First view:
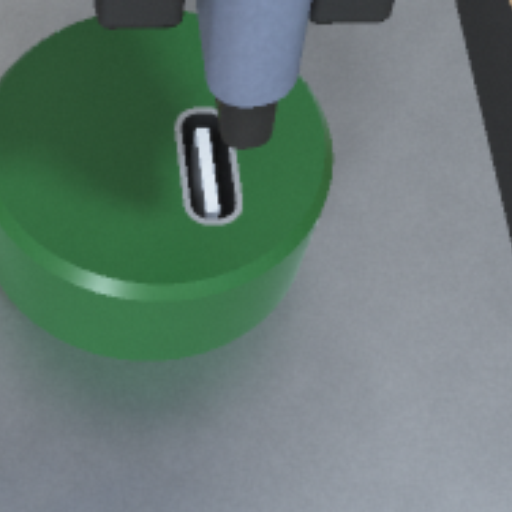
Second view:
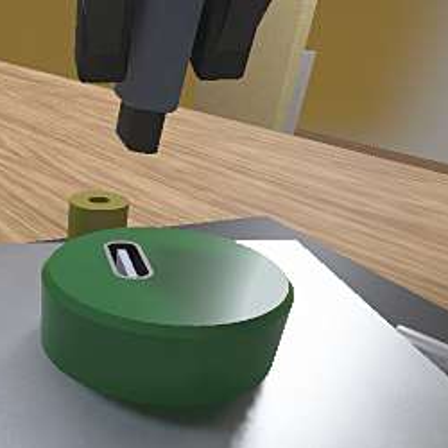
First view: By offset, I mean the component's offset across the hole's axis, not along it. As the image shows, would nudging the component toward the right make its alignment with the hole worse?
Yes
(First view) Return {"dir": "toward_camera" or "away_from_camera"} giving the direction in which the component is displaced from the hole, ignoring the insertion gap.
{"dir": "toward_camera"}
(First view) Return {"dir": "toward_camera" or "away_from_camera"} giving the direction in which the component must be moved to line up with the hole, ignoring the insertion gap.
{"dir": "away_from_camera"}
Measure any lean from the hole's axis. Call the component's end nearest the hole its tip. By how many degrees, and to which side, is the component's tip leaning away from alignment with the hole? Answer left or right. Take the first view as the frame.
6.0 degrees, right
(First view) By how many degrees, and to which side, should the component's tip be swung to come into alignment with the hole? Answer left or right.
6.0 degrees, left
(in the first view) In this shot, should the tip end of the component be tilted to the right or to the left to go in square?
It should be tilted to the left.
